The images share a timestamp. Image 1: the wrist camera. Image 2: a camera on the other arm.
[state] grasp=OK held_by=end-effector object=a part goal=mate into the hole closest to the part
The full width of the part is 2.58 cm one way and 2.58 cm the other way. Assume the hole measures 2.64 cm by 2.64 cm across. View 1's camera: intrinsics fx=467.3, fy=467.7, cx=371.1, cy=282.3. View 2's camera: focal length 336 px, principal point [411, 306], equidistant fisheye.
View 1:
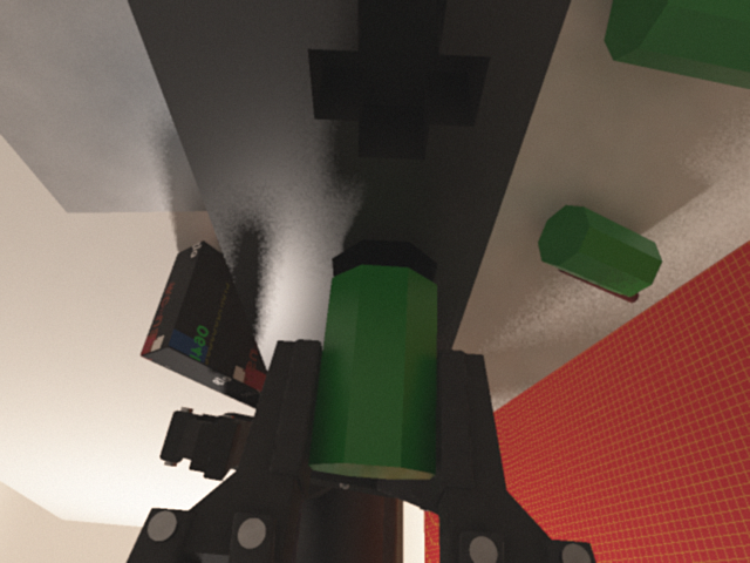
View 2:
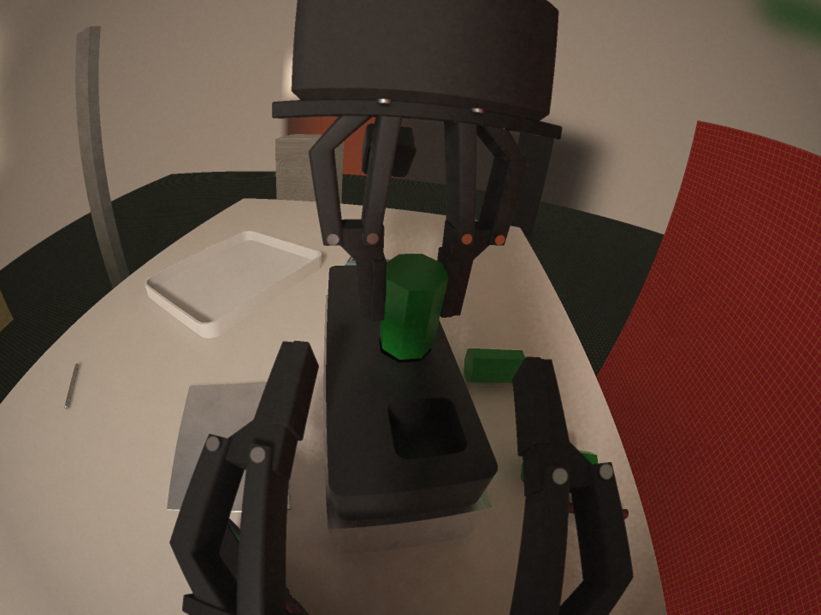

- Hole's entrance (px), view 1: [383, 274]
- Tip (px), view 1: [383, 291]
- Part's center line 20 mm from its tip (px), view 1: [378, 367]
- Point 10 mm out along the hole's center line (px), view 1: [382, 306]
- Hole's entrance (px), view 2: [404, 344]
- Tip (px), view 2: [406, 339]
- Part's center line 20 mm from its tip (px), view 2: [410, 310]
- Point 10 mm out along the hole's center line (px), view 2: [406, 329]
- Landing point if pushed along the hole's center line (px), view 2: [405, 345]
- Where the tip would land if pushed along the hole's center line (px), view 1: [384, 276]

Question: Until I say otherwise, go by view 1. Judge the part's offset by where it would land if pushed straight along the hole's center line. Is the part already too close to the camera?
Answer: No

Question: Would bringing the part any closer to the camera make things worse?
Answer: No

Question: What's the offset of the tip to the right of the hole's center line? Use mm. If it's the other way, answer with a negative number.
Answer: 0.1

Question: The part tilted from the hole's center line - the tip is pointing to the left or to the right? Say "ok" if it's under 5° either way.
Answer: ok

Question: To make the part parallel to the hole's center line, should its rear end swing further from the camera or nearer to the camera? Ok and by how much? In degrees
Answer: Nearer, 8.2°
